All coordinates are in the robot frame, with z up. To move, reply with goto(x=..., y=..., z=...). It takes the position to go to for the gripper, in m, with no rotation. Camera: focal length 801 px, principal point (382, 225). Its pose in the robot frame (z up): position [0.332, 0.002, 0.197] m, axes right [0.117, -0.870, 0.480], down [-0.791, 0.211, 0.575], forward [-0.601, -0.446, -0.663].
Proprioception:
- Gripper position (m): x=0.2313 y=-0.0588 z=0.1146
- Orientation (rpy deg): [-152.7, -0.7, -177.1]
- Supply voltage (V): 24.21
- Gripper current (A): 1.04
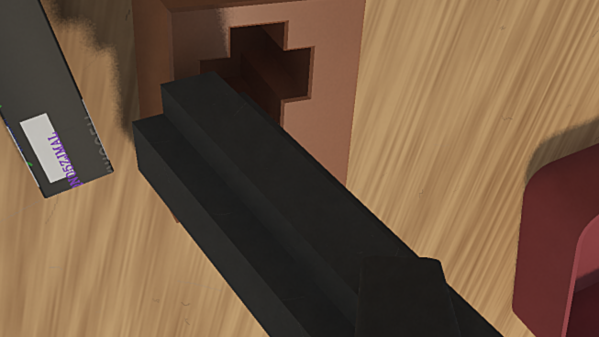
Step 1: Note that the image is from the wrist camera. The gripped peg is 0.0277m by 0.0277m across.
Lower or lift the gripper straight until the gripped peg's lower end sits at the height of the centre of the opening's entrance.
goto(x=0.2313, y=-0.0588, z=0.1082)
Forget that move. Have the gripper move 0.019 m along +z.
goto(x=0.2313, y=-0.0588, z=0.1336)
